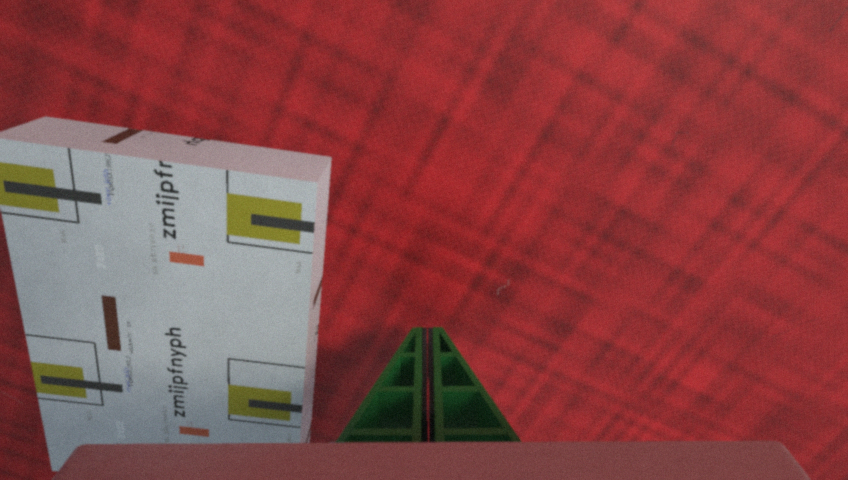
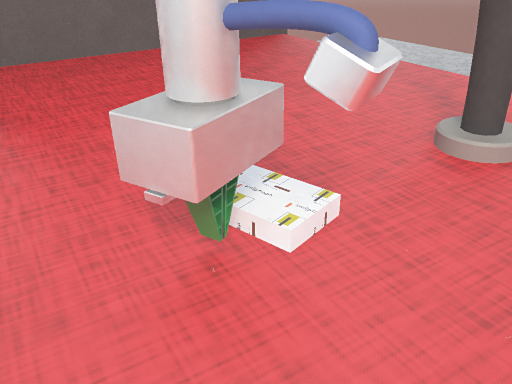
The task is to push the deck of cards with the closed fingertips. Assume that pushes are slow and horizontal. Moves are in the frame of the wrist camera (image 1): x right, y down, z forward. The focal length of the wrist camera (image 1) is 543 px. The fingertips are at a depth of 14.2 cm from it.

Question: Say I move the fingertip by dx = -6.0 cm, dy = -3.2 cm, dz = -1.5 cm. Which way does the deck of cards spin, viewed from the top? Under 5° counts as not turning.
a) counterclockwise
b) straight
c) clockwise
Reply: a

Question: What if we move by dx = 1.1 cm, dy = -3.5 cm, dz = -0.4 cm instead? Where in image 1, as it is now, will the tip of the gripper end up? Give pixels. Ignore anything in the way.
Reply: (472, 221)

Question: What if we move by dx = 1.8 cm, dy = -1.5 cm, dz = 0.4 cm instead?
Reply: (496, 297)

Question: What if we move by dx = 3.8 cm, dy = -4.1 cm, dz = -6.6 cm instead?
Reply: (702, 160)

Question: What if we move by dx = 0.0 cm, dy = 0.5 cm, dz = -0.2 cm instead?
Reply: (427, 375)
